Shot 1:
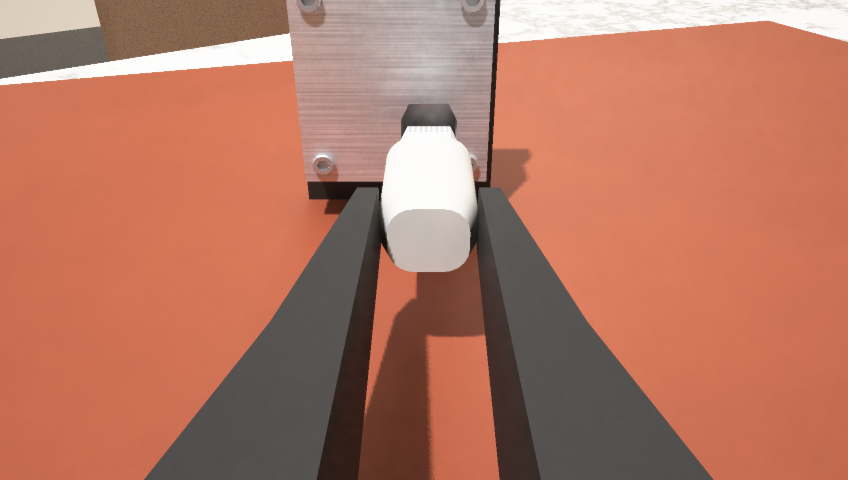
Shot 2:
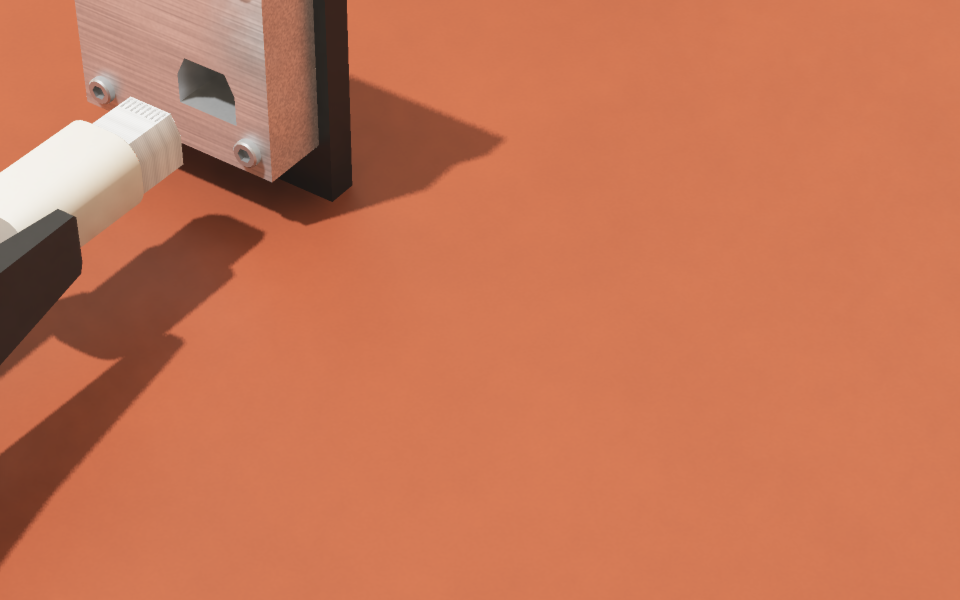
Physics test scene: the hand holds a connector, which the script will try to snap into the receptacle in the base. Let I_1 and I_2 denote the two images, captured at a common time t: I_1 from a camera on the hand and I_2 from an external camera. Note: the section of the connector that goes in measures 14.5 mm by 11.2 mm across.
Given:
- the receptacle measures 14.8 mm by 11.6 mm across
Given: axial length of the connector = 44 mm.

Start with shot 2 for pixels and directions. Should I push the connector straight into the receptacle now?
Yes. It's lined up and straight, so push it straight in.
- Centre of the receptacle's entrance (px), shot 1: (428, 125)
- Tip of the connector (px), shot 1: (428, 148)
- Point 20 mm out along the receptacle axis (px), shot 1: (428, 155)
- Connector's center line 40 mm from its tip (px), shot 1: (428, 230)
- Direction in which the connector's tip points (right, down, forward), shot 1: [0.00, -0.51, 0.86]
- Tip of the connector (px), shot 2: (153, 128)
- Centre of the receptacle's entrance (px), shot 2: (206, 90)
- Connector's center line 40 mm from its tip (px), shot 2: (12, 231)
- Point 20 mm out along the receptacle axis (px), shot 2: (140, 138)
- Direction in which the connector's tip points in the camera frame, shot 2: [0.56, -0.53, 0.64]
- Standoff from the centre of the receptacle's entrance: 16.2 mm
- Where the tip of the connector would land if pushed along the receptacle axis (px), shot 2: (206, 89)
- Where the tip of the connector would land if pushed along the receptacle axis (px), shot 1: (428, 124)

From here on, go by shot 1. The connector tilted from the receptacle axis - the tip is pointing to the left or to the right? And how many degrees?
Right, 0.1°
